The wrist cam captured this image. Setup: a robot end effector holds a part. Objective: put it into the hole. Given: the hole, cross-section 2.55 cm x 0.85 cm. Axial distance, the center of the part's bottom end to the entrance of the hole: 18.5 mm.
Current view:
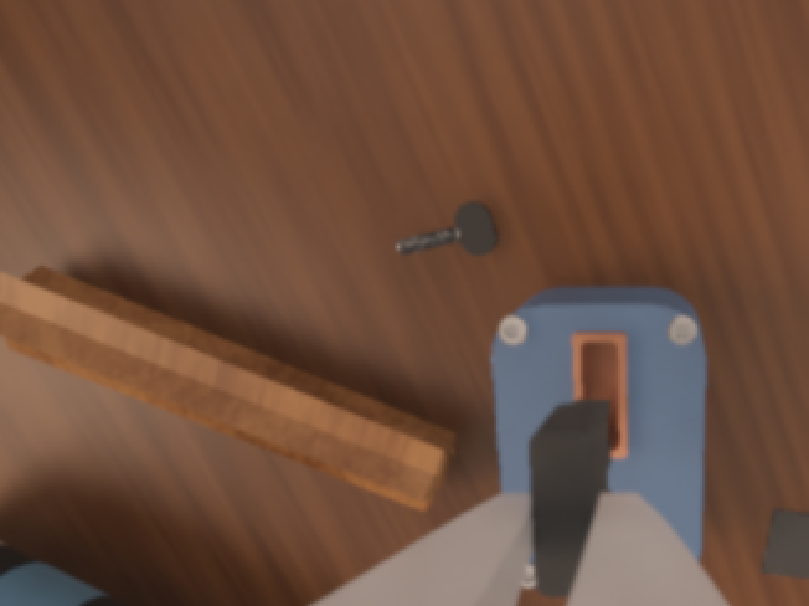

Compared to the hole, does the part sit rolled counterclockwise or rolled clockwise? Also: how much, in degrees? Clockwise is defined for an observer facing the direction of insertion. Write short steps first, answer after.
Across its tip, its midline runs from [577, 450] to [611, 450]
Matched to the hole, that would run from [577, 450] to [611, 450]
So it's rolled about 0°
So: 0 degrees

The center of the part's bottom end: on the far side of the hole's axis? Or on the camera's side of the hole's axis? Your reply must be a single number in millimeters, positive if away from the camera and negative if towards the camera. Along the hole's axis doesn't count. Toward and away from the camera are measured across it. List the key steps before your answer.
Tip at [594, 450], hole at [600, 397]
Gap along the axis ≈ 18.5 mm
Pushed straight in, it lands at [601, 425]
Its miss has a component of 26.6 px away from the camera
Scale that way ≈ 4.22 px/mm
Offset = 26.6 / 4.22 = 6.3 mm
So: 6.3

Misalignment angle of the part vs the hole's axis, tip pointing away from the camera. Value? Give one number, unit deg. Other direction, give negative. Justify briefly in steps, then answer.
If it were straight, the part would be seen about 19° from end-on
It's seen about 16° from end-on
Its tail end leans 19 - 16 = 3° towards the camera, so its tip points away from the camera
So: 3

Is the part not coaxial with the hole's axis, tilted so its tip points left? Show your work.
Tip at [594, 450]
30 mm back along its center line: [573, 493]
If it were straight, that would be at [580, 504]
The difference has a component of 8.9 px left
At about 5.75 px/mm, that's 8.9 / 5.75 = 1.5 mm
Its tail end leans asin(1.5 / 30) = 3° that way, so its tip points right
So: no

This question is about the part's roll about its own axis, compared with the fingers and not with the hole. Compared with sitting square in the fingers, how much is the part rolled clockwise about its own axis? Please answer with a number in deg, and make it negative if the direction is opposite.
0
